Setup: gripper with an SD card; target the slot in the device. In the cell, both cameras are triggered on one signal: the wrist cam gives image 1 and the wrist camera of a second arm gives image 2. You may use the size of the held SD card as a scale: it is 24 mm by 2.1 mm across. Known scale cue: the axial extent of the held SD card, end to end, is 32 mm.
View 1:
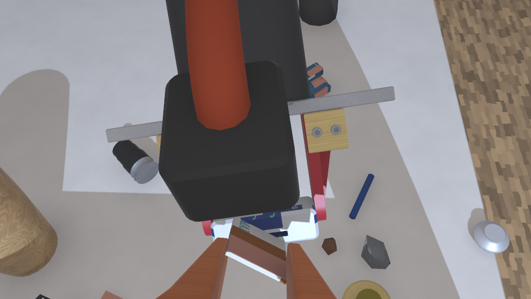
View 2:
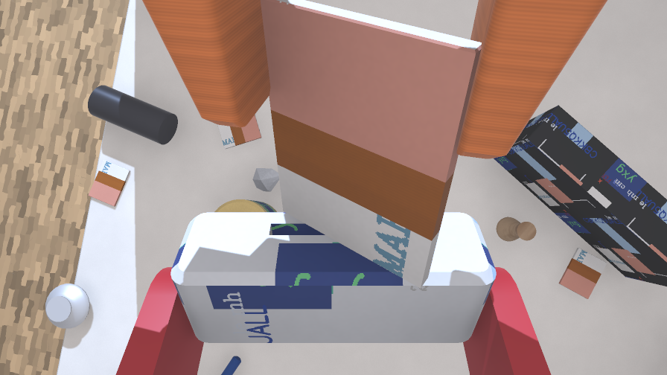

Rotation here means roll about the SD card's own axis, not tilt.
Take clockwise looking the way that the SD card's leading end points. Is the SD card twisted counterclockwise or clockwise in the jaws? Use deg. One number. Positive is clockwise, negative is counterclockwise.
24

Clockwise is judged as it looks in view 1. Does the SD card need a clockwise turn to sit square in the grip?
no
